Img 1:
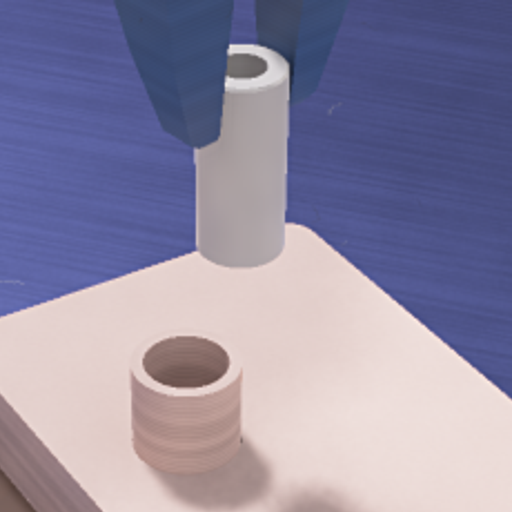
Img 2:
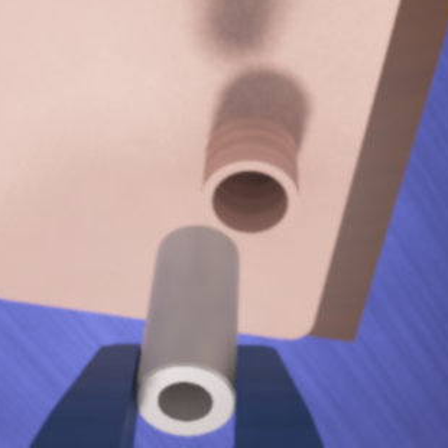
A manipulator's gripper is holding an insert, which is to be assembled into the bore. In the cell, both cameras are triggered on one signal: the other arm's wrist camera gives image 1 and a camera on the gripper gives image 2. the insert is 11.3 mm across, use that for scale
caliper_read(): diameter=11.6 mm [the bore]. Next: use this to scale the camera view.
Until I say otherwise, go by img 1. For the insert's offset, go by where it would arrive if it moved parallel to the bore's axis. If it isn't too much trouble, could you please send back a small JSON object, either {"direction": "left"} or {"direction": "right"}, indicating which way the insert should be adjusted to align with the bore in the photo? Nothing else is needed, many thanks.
{"direction": "left"}
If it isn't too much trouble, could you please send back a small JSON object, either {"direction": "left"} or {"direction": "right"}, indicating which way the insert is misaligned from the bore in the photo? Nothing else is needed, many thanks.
{"direction": "right"}
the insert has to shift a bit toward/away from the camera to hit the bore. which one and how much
toward, 2.2 mm
